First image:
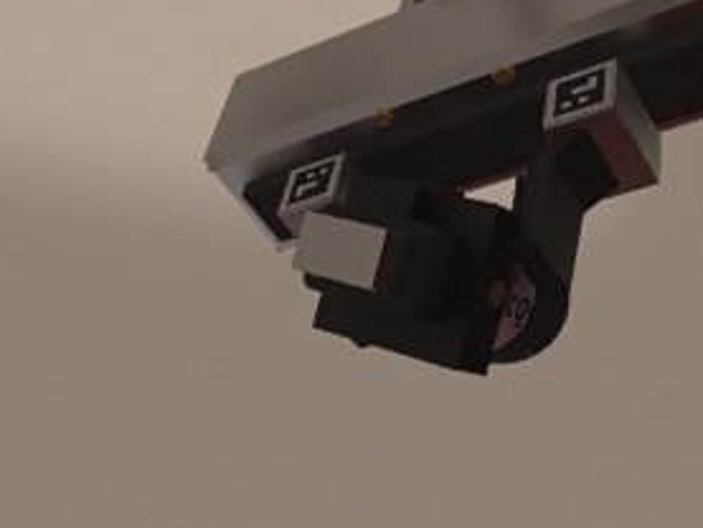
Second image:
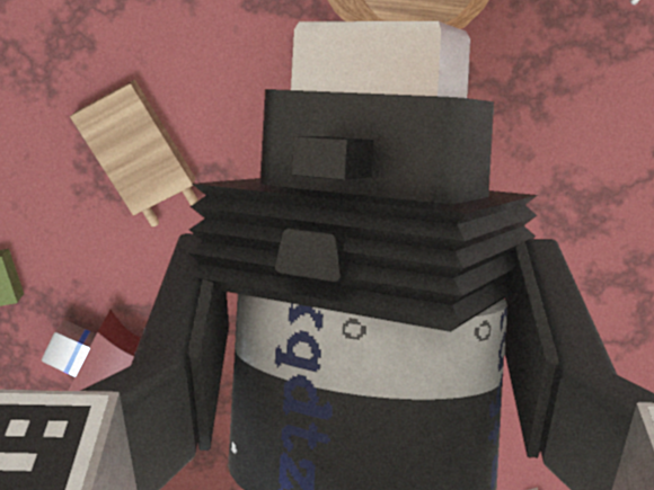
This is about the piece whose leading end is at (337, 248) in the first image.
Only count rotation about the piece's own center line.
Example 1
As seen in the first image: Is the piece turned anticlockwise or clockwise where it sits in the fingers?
clockwise

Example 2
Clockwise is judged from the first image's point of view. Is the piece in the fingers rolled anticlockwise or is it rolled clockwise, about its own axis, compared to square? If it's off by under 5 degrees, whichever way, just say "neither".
clockwise

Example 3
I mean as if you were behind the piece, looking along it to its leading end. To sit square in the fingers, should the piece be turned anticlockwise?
no
